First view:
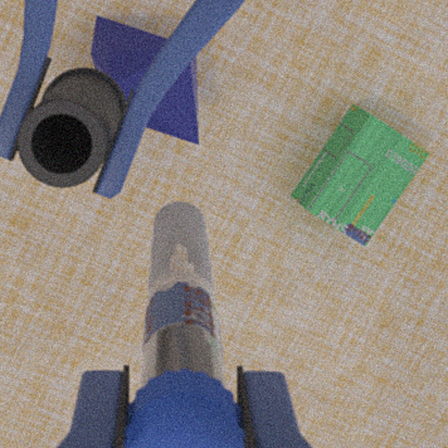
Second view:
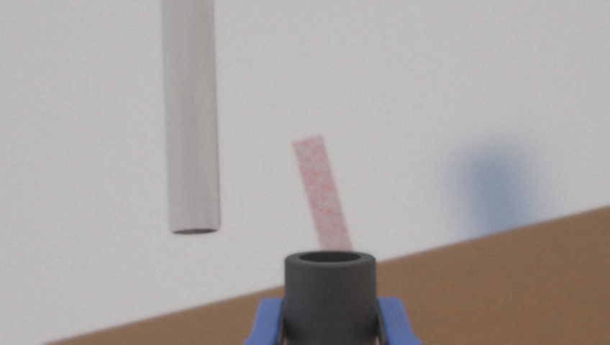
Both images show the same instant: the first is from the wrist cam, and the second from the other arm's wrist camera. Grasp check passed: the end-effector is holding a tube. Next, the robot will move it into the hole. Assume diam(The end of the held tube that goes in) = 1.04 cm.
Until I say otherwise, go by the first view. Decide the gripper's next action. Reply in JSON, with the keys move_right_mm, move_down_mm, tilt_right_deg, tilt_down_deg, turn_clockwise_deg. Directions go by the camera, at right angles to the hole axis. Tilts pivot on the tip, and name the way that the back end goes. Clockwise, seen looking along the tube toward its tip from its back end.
{"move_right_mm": -23.0, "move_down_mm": -15.1, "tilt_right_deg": -1, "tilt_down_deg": 0, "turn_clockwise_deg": 0}
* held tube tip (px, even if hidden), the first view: (179, 226)
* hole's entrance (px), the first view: (61, 144)
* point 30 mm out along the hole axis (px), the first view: (41, 173)
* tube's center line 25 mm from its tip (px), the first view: (180, 261)
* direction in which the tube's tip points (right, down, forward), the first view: [0.03, -0.19, 0.98]
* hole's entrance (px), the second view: (329, 256)
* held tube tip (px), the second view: (195, 231)
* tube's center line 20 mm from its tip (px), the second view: (191, 131)
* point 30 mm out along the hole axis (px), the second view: (327, 98)
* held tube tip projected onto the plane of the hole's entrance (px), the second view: (195, 253)
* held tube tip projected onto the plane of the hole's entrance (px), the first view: (179, 221)
